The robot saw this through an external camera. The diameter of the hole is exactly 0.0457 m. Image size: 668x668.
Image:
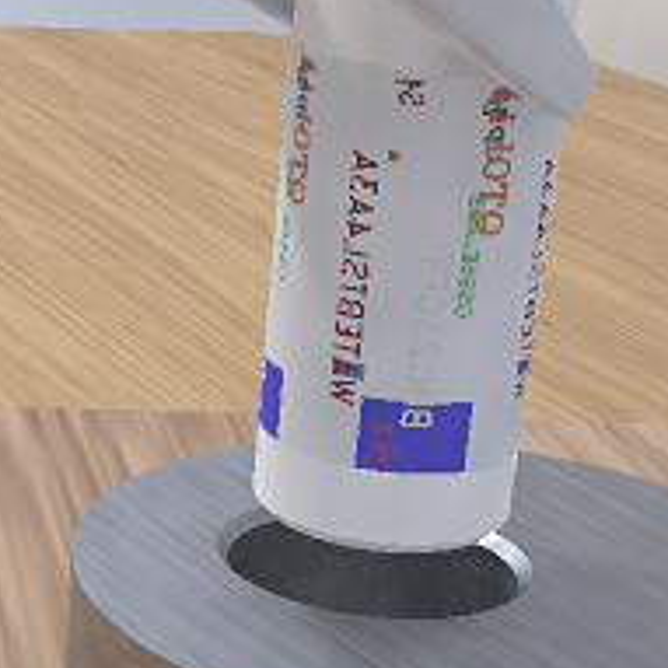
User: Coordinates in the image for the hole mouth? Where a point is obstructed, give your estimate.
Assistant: (374, 555)
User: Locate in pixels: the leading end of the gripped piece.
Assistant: (380, 509)
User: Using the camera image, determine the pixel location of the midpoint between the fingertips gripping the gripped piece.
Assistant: (462, 67)
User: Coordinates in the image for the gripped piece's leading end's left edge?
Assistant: (265, 496)
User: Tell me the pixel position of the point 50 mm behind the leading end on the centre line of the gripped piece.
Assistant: (416, 186)
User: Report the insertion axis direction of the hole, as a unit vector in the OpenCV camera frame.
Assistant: [-0.10, 0.90, 0.43]
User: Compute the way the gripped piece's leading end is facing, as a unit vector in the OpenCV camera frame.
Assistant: [-0.10, 0.90, 0.43]
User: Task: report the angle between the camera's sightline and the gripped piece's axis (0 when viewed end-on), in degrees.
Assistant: 70°
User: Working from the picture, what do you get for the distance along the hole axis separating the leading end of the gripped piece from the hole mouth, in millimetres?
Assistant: 8 mm
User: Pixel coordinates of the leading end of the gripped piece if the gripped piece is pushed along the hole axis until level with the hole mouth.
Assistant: (374, 555)
